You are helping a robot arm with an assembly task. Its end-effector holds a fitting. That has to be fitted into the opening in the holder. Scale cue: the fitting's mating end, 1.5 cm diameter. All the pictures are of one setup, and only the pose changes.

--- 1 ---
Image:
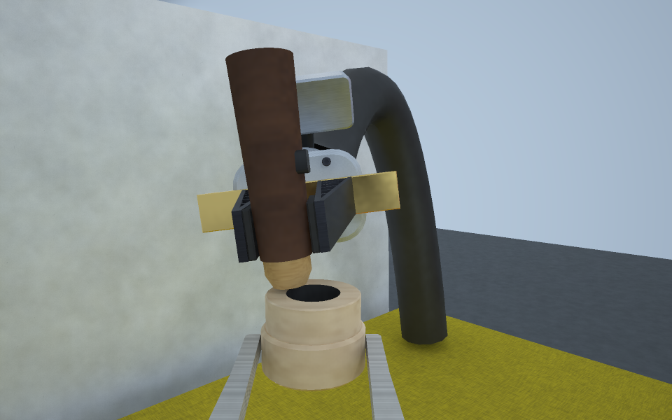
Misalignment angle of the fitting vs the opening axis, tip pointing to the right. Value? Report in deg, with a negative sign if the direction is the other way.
7
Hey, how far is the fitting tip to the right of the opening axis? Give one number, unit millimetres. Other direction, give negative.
-7
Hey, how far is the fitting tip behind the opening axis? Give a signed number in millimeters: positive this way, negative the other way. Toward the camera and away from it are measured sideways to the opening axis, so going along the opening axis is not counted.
3
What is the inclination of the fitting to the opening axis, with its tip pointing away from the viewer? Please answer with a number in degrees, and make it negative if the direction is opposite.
-2
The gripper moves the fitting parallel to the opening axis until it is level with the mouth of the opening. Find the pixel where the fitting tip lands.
[290, 290]
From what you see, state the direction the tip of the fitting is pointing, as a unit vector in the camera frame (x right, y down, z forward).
[0.12, 0.99, 0.11]

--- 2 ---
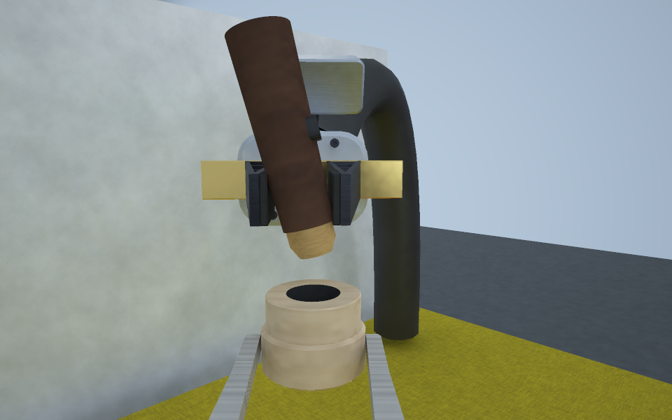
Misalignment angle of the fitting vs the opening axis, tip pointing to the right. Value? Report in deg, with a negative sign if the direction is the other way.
14
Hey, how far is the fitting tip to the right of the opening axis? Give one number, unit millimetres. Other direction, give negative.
1
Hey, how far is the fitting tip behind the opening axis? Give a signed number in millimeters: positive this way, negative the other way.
3
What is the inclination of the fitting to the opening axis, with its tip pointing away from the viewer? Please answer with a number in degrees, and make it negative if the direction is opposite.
-2
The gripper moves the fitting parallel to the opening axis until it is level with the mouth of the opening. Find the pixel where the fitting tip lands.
[316, 289]
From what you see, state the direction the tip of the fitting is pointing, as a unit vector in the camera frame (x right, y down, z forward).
[0.24, 0.96, 0.10]

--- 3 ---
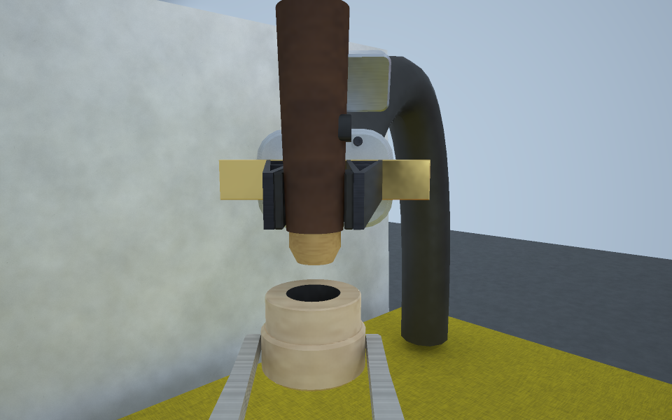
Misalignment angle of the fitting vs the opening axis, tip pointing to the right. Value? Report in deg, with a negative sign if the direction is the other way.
0
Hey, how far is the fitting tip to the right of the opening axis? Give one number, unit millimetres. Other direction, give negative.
1
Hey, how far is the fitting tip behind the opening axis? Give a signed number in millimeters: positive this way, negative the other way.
-8
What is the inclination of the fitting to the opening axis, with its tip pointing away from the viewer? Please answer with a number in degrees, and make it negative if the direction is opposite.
-1
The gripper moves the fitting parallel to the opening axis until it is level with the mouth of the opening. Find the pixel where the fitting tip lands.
[315, 300]
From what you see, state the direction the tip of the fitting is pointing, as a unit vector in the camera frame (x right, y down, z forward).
[0.00, 0.99, 0.11]

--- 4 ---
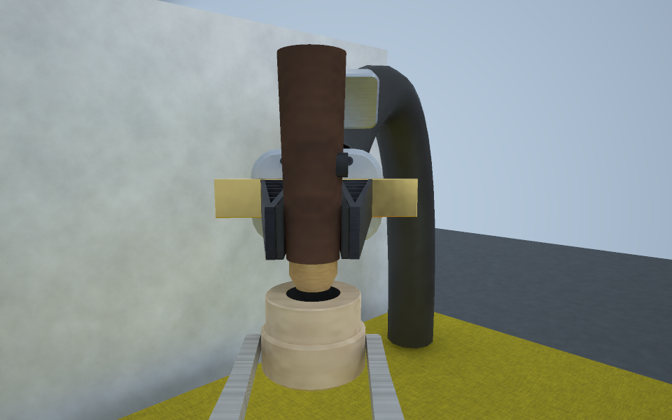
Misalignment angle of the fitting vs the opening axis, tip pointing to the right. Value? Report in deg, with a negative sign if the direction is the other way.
0
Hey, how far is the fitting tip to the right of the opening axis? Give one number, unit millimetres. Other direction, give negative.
0
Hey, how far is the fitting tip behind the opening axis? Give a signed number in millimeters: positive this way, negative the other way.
0
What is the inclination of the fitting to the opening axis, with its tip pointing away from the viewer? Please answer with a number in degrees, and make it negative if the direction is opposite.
0
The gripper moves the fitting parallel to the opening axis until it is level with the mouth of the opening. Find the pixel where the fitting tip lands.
[313, 292]
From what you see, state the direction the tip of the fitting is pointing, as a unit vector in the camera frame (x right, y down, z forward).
[0.00, 0.99, 0.13]

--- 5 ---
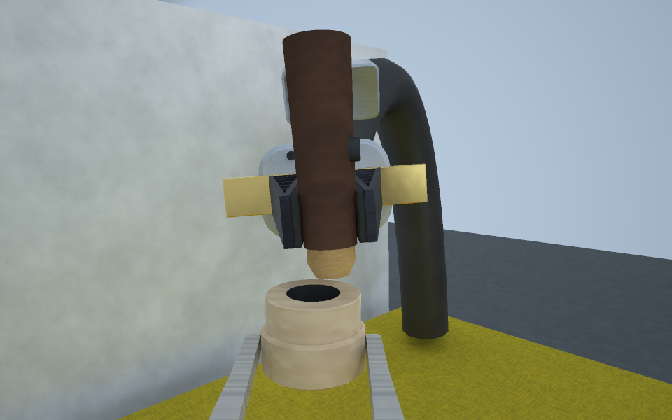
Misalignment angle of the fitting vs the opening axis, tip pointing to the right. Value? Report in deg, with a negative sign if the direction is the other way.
4
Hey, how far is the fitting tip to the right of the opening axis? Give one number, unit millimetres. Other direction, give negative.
6
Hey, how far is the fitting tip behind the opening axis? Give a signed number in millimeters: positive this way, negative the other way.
-1
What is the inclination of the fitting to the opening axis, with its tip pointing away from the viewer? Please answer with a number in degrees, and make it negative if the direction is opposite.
-2
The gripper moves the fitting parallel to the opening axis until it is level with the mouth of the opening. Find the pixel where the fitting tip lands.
[332, 293]
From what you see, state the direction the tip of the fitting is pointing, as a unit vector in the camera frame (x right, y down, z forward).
[0.06, 0.99, 0.09]

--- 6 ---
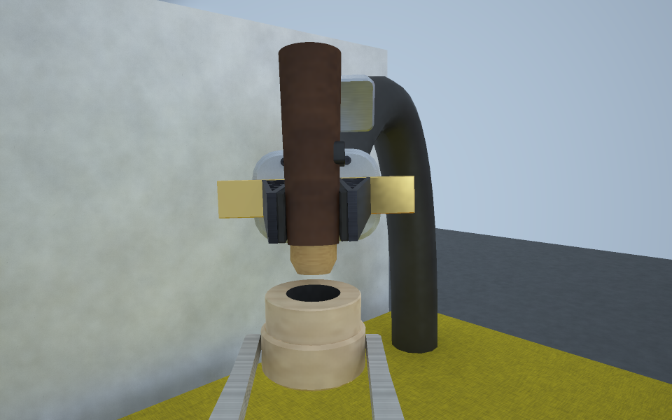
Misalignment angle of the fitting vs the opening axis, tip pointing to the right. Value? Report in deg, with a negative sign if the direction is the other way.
1
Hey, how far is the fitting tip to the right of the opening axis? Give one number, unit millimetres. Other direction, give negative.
0
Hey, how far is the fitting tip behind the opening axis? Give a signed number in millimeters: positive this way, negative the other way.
5
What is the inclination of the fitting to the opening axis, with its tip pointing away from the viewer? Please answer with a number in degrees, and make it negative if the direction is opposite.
-7
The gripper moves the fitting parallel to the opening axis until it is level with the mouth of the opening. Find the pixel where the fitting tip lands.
[313, 288]
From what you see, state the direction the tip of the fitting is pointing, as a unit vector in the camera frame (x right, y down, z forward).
[0.02, 1.00, 0.00]

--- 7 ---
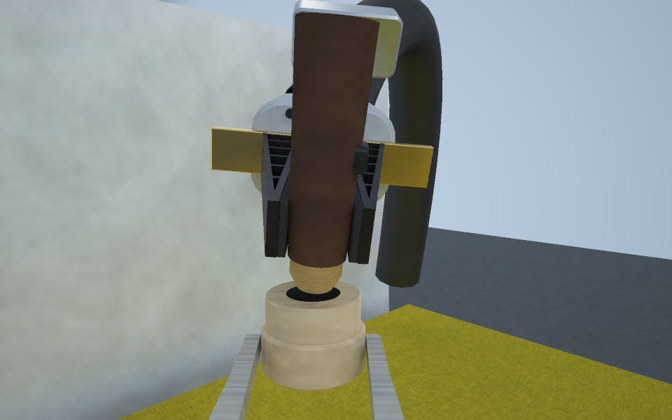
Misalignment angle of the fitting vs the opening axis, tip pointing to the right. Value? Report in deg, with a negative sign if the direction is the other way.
-5
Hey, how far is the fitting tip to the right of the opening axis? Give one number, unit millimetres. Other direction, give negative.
0
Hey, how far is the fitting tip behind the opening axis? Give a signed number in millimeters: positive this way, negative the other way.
-10
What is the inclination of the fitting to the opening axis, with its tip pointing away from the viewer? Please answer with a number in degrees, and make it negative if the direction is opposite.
11
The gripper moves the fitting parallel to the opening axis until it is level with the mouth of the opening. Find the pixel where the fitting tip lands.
[314, 304]
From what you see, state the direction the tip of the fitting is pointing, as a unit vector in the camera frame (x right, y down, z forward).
[-0.09, 0.95, 0.30]

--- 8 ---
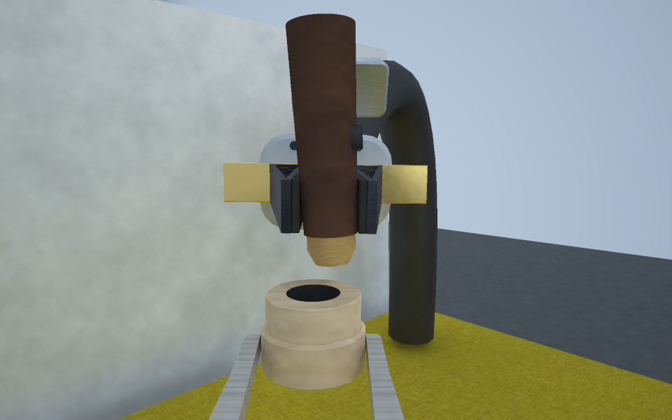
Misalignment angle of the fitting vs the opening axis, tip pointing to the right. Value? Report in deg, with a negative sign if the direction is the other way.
3
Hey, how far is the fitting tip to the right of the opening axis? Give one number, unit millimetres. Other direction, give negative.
6
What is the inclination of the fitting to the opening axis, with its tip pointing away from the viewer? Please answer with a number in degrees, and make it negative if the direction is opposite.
0
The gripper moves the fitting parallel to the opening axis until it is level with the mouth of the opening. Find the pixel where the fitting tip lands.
[332, 292]
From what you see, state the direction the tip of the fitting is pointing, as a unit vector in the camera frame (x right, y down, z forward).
[0.05, 0.99, 0.13]
